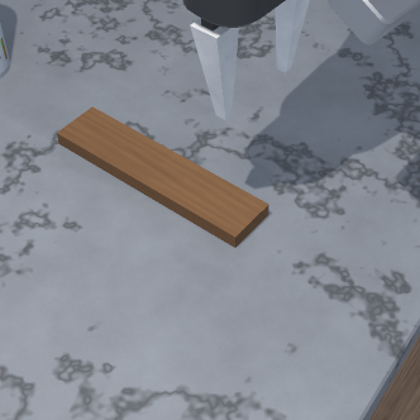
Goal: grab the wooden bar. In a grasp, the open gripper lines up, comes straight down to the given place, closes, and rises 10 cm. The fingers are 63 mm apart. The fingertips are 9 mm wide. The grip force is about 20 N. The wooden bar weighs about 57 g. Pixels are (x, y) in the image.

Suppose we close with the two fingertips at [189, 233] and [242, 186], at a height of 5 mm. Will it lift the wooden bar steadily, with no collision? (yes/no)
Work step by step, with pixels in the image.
Way in: clear.
The fingers overlap it by 8 mm from their tips.
Width at the pads: 41 mm
Once gripped, the pads press on it head-on.
Weight: about 57 g
Center of mass: [159, 172], 60 mm horizontally from the middle of where it's gripped
The pads can hold that.
Answer: yes
